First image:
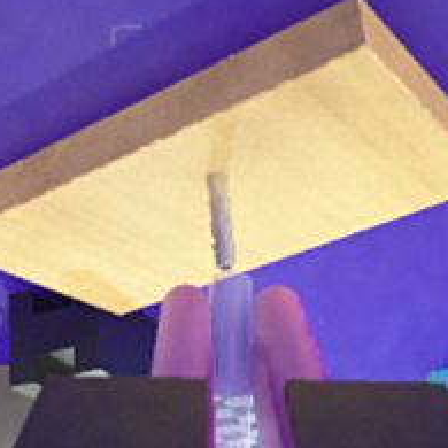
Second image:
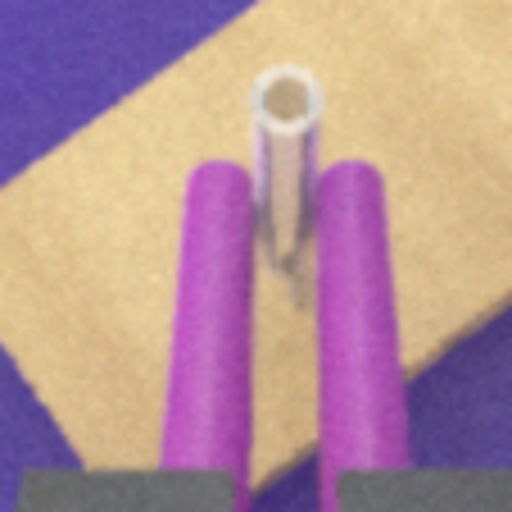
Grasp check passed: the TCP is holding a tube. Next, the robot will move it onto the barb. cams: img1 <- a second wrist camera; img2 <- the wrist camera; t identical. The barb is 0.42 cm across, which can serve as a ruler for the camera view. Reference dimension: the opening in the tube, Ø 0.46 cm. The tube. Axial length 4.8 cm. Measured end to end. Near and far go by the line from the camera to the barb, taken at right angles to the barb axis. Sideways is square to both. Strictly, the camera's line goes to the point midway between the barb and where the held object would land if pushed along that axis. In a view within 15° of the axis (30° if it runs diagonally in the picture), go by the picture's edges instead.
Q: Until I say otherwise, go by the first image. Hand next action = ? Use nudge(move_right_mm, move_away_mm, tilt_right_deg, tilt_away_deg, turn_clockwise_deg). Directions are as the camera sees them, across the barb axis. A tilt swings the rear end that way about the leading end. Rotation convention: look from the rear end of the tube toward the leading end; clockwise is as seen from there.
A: nudge(-0.7, -1.1, 6, -2, 0)
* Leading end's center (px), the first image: (231, 278)
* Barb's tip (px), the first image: (225, 267)
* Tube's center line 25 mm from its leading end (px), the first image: (229, 423)
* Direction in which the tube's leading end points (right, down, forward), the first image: [0.02, -0.95, 0.31]
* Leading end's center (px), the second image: (284, 252)
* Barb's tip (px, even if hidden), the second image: (292, 264)
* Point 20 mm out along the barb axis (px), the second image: (275, 219)
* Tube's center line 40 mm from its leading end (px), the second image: (286, 133)
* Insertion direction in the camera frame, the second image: [0.10, 0.28, 0.96]
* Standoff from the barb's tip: 1.6 mm
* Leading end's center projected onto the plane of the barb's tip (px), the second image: (286, 256)
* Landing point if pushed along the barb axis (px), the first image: (230, 269)
